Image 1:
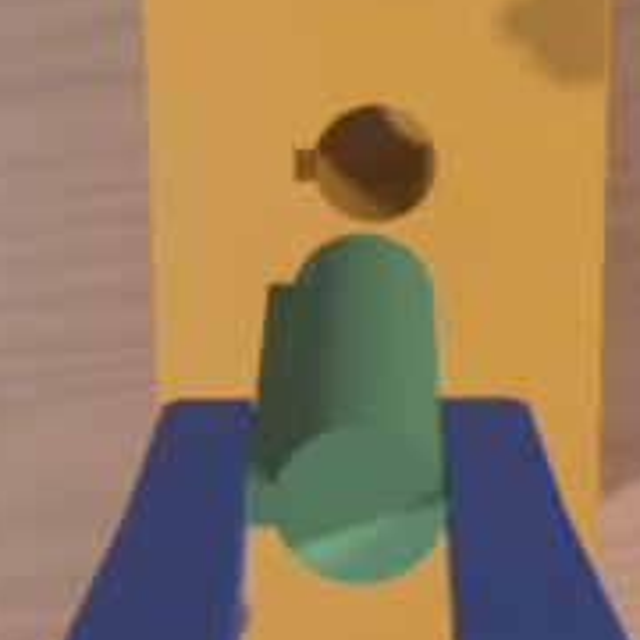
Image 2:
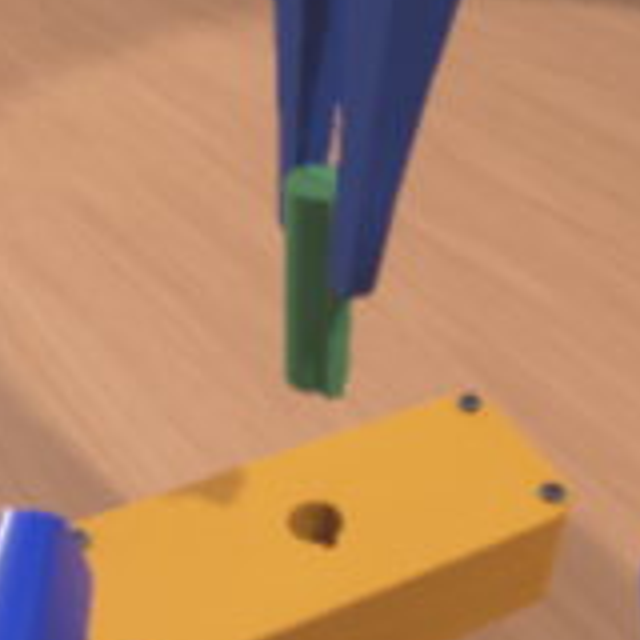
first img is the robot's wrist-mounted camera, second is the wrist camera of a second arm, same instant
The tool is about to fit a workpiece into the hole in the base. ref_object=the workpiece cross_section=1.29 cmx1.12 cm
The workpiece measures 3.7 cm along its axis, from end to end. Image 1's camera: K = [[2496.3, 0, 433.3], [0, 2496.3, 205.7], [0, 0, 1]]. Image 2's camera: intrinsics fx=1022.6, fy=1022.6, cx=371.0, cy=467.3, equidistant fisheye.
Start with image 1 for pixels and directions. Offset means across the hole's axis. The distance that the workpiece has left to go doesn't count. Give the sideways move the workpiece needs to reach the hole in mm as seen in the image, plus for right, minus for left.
+1.3 mm
